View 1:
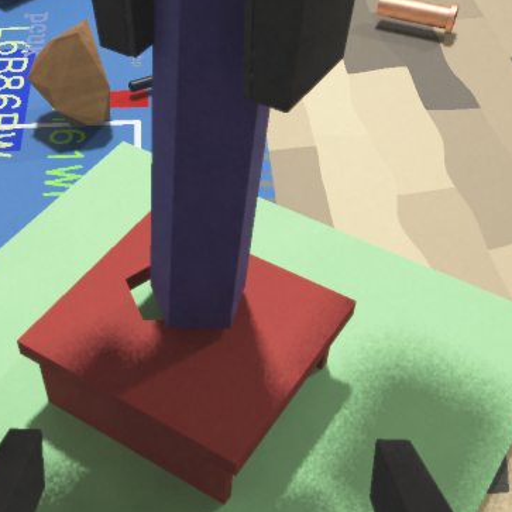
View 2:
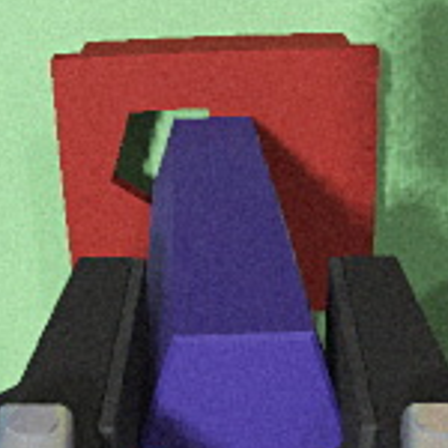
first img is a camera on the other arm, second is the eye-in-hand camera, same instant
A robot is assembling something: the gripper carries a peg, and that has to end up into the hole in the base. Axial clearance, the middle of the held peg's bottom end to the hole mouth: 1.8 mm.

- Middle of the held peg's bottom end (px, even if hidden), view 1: (197, 299)
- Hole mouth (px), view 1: (172, 288)
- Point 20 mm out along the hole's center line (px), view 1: (170, 228)
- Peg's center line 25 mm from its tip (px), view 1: (203, 220)
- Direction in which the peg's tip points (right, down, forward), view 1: [-0.02, 0.62, 0.78]
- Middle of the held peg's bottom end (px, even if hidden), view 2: (213, 166)
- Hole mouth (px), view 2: (170, 160)
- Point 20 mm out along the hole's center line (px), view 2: (165, 198)
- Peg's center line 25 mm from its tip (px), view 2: (218, 211)
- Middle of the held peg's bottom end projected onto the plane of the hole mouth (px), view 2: (213, 163)
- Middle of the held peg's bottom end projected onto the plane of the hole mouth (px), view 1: (197, 304)
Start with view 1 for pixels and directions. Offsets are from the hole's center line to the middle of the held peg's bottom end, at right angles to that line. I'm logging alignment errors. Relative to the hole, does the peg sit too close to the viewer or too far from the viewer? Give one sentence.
It sits too close to the viewer.
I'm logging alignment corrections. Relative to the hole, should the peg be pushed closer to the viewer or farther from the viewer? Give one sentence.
It should be pushed farther from the viewer.
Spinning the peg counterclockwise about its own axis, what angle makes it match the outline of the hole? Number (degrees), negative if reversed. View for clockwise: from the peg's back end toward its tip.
1
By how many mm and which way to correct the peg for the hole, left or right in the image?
6.1 mm left
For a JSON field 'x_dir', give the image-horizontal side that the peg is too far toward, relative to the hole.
right
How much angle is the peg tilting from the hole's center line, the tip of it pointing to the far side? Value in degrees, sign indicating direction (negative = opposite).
0
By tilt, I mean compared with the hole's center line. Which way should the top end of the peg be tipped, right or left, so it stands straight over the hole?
It should be tipped left.
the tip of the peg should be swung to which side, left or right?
right
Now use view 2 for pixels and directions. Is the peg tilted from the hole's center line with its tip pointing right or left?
Left
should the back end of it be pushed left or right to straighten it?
left
